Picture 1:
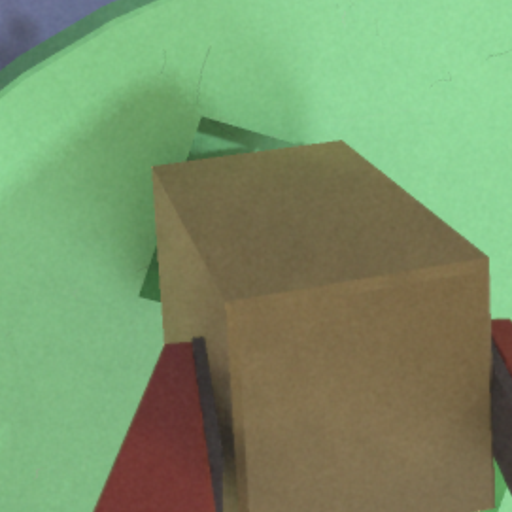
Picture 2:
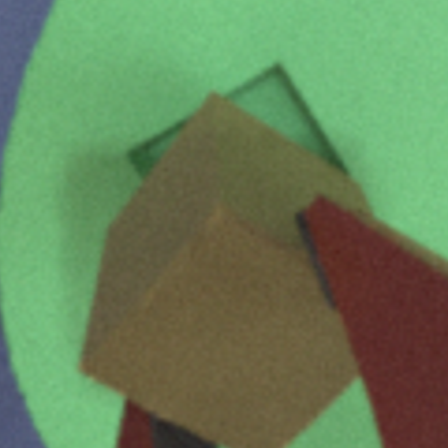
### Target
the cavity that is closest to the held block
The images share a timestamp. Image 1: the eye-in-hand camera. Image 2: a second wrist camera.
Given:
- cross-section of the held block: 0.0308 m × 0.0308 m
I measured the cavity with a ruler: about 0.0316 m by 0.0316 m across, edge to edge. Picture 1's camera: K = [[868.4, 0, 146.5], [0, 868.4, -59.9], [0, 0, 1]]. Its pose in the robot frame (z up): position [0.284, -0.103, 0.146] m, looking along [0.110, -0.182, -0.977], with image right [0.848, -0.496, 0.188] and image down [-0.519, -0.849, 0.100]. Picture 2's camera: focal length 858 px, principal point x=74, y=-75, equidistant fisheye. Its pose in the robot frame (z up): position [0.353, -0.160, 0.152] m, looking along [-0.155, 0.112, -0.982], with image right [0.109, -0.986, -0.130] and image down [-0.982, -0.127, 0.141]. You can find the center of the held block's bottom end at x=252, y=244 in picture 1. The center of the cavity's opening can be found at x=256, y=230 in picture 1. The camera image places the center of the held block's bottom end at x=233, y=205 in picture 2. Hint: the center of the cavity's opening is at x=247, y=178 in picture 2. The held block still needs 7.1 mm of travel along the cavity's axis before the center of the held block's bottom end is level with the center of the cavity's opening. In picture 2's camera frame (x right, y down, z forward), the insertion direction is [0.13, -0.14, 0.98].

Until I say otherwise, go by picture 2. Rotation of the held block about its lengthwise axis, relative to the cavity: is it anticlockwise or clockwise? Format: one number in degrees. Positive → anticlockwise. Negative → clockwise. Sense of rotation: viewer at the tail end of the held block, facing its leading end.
23
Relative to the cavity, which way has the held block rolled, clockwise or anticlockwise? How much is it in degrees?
Anticlockwise, 23°
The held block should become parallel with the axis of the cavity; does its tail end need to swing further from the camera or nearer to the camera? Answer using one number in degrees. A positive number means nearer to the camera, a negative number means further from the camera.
0
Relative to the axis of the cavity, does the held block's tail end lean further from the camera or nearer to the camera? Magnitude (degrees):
0°
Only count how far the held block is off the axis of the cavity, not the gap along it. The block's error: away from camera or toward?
Away from the camera.
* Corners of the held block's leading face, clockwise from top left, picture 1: x=156, y=169, x=334, y=144, x=341, y=315, x=169, y=345
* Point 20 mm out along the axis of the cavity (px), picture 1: x=299, y=289
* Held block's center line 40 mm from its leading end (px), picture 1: x=360, y=400
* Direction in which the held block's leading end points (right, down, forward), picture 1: [-0.19, -0.10, 0.98]
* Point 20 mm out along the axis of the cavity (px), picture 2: x=254, y=232
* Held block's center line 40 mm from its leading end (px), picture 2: x=245, y=342
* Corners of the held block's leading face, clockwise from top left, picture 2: x=213, y=94, x=352, y=183, x=250, y=303, x=115, y=224
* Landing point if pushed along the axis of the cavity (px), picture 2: x=231, y=187
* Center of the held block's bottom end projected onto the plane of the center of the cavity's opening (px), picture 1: x=239, y=225
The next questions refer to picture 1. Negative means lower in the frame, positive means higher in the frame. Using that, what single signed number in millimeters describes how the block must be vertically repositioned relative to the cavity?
-1 mm
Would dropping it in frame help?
Yes
